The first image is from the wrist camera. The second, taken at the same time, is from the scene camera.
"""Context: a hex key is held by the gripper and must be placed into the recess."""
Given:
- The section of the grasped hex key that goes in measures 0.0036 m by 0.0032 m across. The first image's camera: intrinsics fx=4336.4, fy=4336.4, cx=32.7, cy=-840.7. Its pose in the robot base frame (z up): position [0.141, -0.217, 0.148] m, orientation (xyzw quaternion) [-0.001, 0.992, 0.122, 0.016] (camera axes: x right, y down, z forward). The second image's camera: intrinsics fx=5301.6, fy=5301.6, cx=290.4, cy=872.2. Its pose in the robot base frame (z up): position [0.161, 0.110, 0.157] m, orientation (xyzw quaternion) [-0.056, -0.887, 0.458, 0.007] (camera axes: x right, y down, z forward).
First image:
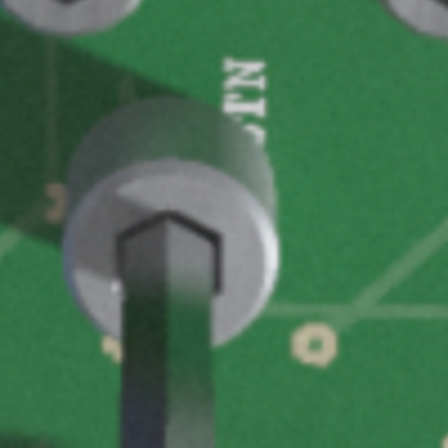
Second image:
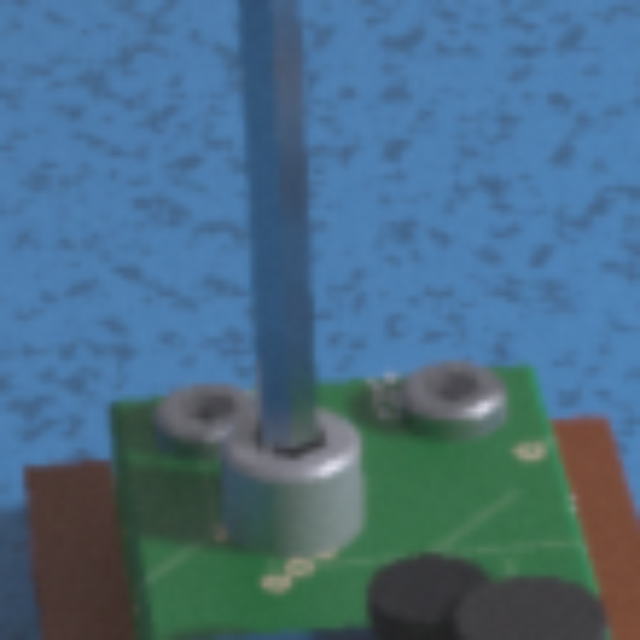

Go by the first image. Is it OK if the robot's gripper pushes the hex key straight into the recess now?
Yes. It's lined up and straight, so guide it straight in.
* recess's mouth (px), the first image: [169, 263]
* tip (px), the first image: [167, 263]
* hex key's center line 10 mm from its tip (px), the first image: [166, 408]
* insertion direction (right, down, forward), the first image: [0.03, -0.24, 0.97]
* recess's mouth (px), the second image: [290, 438]
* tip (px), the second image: [288, 435]
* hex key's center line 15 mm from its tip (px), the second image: [277, 193]
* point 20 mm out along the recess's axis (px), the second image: [275, 112]
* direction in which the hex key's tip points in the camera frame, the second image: [0.04, 0.81, 0.58]
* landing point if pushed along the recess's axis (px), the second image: [288, 437]
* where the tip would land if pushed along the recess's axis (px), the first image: [167, 261]

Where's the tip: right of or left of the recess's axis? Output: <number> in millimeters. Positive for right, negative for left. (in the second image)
-0.1
